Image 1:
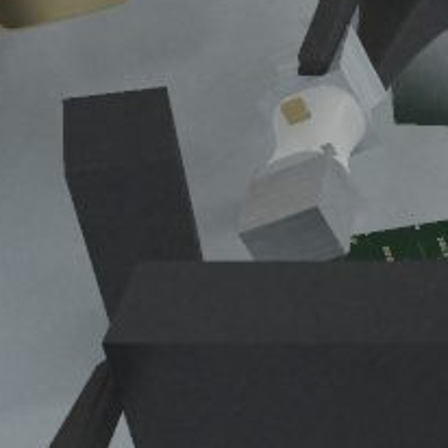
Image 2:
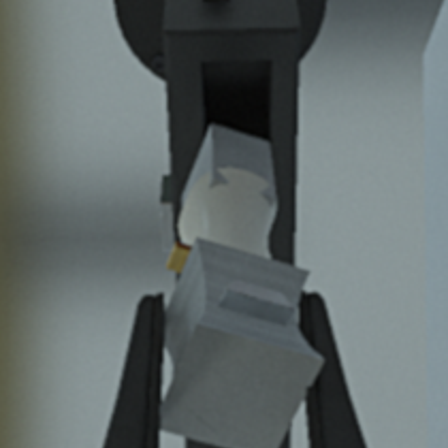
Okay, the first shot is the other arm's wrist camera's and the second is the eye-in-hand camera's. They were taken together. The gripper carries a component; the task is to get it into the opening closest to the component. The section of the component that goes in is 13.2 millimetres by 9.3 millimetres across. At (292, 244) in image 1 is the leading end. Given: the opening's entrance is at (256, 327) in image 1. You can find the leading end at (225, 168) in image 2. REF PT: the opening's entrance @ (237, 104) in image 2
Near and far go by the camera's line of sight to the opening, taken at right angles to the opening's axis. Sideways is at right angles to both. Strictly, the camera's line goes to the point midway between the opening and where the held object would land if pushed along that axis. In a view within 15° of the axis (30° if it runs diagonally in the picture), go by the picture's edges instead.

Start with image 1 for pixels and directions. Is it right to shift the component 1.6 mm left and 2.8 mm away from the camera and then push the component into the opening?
Not yet. Roll the component 21.4° counterclockwise, as seen from its tail end. Then make that move, and push it straight in.
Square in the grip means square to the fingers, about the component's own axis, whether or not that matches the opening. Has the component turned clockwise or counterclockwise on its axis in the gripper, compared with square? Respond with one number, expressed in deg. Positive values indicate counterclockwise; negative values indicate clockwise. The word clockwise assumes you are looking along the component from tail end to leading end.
-21.4
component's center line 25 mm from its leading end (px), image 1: (312, 156)
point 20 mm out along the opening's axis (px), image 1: (281, 241)
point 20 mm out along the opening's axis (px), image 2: (239, 166)
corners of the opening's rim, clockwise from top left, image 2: (201, 63), (271, 61), (270, 144), (204, 145)
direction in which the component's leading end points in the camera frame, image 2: [-0.01, -0.55, 0.84]
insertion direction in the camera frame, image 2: [0.00, -0.57, 0.82]
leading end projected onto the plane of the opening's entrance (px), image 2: (224, 118)
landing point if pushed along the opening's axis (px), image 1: (272, 314)
